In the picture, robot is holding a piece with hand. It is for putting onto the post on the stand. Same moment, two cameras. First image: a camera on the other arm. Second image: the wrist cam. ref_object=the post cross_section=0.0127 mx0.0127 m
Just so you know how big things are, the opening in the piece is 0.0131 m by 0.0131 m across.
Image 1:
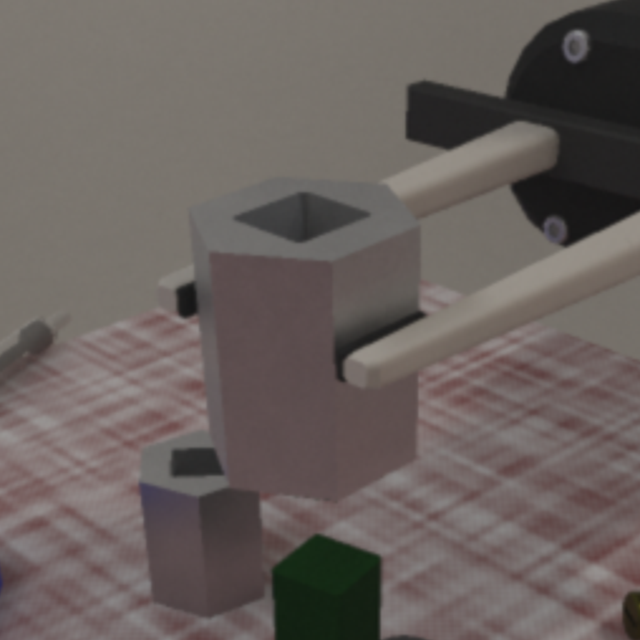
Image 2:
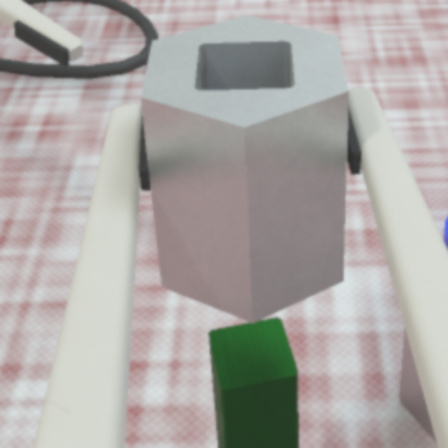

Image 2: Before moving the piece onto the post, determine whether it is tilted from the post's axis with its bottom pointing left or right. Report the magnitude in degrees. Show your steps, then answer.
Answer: Bottom at (252, 250)
30 mm back along its center line: (245, 82)
If it were straight, that would be at (245, 84)
The difference has a component of 0.7 px right
At about 7.3 px/mm, that's 0.7 / 7.3 = 0.1 mm
Its back end leans asin(0.1 / 30) = 0° that way
Answer: 0 deg

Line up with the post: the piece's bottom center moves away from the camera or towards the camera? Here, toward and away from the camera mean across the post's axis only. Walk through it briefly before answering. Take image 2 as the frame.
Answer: Image 2: bottom at (252, 250), post at (252, 351)
Image 1: bottom at (311, 448), post at (326, 563)
Let g be the gap along the axis, d the offset away from image 2's camera, and s the offset to the right in image 2
s ≈ 0.8 mm
In image 2 it looks 14.8 mm out along the axis: 0.66 g + 0.75 d = 14.8
In image 1 it looks 16.3 mm out along the axis: 0.83 g - 0.39 d + 0.39 s = 16.3
Solving: g = 20.2 mm, d = 2.0 mm
Answer: towards

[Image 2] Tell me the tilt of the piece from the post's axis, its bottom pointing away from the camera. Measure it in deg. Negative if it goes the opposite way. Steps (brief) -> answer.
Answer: Bottom at (252, 250)
30 mm back along its center line: (245, 82)
If it were straight, that would be at (245, 84)
The difference has a component of 2.2 px away from the camera
At about 3.84 px/mm, that's 2.2 / 3.84 = 0.6 mm
Its back end leans asin(0.6 / 30) = 1° that way, so its bottom points towards the camera
Answer: -1

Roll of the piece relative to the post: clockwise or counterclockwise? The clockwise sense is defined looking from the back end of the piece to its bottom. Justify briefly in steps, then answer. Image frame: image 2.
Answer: Across its bottom, its midline runs from (166, 253) to (339, 247)
Matched to the post, that would run from (166, 265) to (335, 235)
So it's rolled about 12° clockwise
Answer: clockwise
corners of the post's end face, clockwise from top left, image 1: (268, 570), (316, 532), (384, 556), (338, 596)
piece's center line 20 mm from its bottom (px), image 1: (305, 313)
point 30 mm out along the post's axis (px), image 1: (324, 380)
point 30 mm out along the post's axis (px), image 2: (245, 209)
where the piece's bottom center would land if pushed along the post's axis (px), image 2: (256, 341)
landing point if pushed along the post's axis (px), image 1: (313, 566)
